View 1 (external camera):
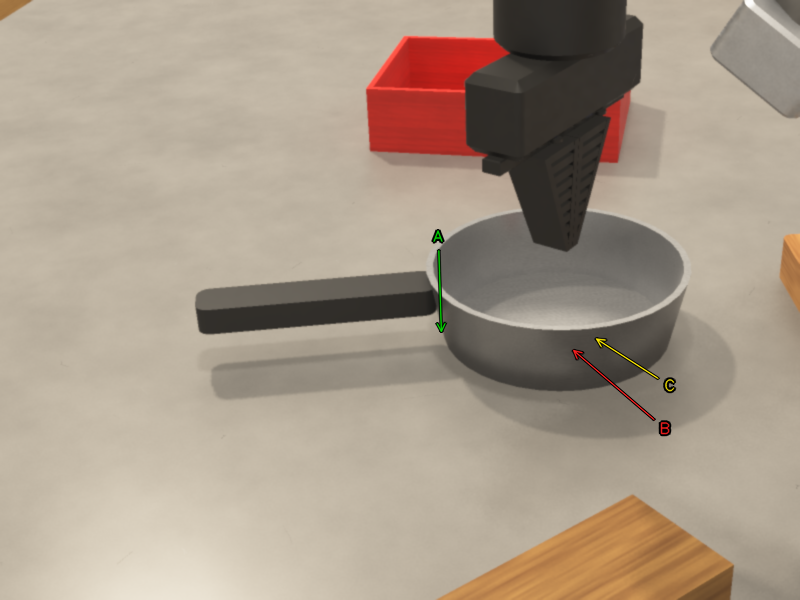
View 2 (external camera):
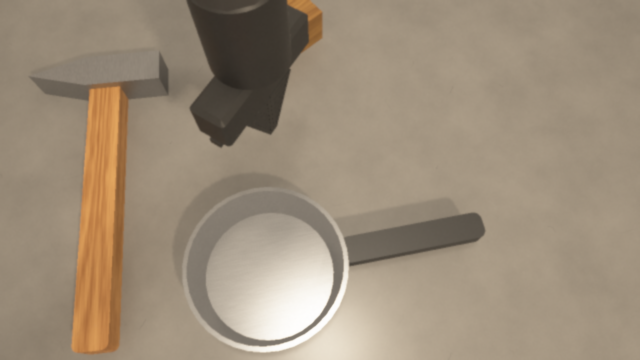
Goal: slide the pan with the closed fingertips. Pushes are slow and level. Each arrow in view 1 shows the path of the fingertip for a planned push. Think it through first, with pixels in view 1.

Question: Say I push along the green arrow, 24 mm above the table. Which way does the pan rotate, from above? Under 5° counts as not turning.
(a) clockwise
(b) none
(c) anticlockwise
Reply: Center of mass: [537, 307]
Path: [438, 250] to [441, 331]
Looking along the push, its line passes 50 mm right of the center of mass.
Pushing on the right turns it counterclockwise.
Answer: c
